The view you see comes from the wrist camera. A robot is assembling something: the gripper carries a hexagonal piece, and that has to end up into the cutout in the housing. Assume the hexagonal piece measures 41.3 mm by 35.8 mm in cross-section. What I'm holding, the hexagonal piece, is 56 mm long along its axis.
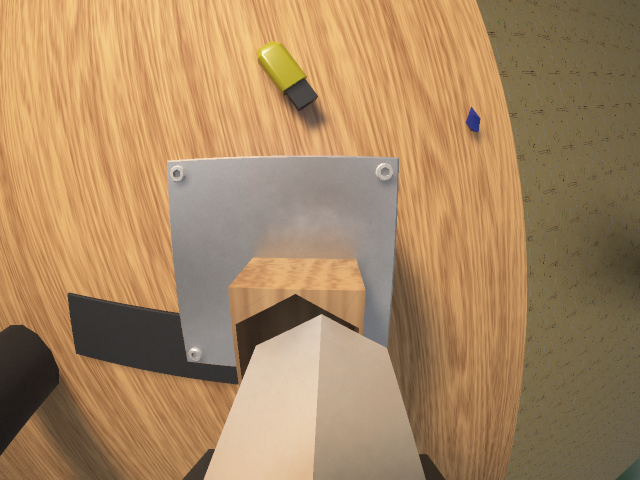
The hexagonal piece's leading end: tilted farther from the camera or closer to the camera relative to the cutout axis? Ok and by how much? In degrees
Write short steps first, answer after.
If it were straight, the hexagonal piece would be seen about 36° from end-on
It's seen about 36° from end-on
Its rear end leans 36 - 36 = 0°
Final answer: 0 degrees
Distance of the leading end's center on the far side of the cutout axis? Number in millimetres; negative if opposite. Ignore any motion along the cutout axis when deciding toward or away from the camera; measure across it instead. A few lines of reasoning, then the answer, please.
Leading end at (320, 378), cutout at (296, 357)
Gap along the axis ≈ 7.7 mm
Pushed straight in, it lands at (321, 364)
Its miss has a component of 4.1 px farther from the camera
Scale that way ≈ 2.7 px/mm
Offset = 4.1 / 2.7 = 1.5 mm
Final answer: 1.5
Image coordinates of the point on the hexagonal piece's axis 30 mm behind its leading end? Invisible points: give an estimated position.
(317, 458)
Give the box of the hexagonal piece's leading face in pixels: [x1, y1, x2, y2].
[256, 318, 386, 426]
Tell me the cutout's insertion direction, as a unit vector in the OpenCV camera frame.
[0.03, -0.21, 0.98]
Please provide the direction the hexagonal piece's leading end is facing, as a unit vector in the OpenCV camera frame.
[0.03, -0.21, 0.98]
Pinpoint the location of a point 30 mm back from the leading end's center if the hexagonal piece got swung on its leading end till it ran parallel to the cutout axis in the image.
(317, 458)
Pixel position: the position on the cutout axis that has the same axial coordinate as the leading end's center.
(294, 371)
